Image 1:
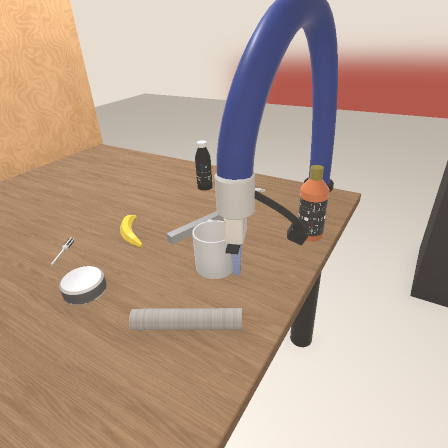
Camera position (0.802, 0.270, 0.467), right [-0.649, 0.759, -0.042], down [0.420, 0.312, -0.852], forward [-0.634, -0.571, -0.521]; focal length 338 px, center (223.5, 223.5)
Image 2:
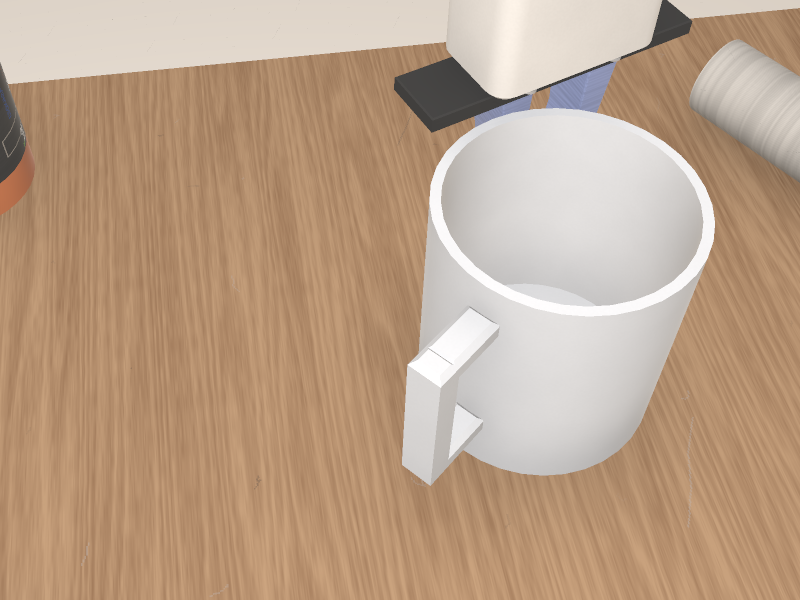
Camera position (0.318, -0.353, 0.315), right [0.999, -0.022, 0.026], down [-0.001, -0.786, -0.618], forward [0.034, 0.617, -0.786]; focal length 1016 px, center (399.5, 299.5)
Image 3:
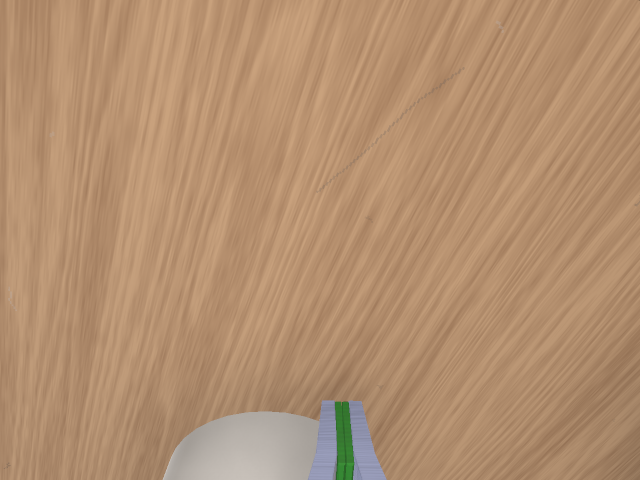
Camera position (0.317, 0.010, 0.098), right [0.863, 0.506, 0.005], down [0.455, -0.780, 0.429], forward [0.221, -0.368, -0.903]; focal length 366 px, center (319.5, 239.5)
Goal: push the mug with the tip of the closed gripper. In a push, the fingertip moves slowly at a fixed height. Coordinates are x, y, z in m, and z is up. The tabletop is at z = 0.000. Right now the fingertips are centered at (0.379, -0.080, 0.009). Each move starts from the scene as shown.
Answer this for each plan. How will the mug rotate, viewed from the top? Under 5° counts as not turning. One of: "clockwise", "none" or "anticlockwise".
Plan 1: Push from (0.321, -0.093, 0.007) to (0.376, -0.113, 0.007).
clockwise
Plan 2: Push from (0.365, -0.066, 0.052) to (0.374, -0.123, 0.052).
none
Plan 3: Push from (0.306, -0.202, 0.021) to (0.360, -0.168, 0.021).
anticlockwise
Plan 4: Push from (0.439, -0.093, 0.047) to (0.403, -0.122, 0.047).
none
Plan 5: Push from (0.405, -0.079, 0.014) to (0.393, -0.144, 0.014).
clockwise
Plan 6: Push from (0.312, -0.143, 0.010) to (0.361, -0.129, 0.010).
clockwise
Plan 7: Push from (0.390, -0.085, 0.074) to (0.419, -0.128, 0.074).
clockwise
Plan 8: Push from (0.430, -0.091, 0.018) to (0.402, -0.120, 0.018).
none
